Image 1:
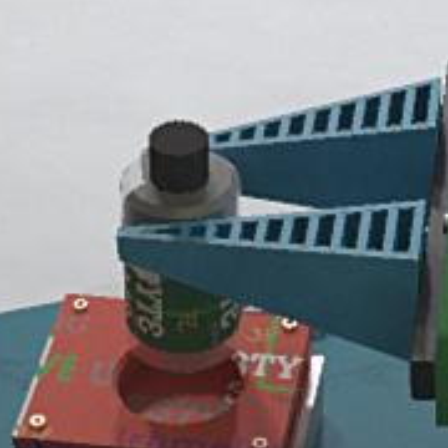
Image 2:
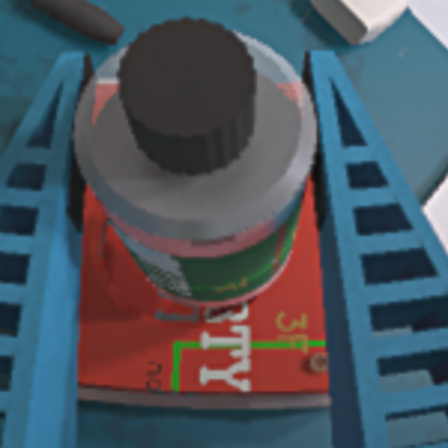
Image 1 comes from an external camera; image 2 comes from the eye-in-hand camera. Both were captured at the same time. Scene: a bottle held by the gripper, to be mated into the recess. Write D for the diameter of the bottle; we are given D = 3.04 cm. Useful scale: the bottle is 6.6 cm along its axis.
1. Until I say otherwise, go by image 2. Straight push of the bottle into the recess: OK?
No. Shift the bottle 5.8 mm left and 1.3 mm farther from the camera. Then guide it straight in.
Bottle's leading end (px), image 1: x=184, y=339
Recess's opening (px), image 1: x=179, y=377
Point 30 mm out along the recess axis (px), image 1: x=175, y=289
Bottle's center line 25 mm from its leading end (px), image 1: x=182, y=266
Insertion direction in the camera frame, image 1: [0.02, 0.80, 0.61]
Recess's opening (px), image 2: x=182, y=243
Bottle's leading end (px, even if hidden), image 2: x=211, y=233
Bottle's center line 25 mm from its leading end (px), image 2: x=205, y=193
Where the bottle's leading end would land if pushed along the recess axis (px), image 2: x=212, y=245
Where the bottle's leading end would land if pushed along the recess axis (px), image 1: x=185, y=363
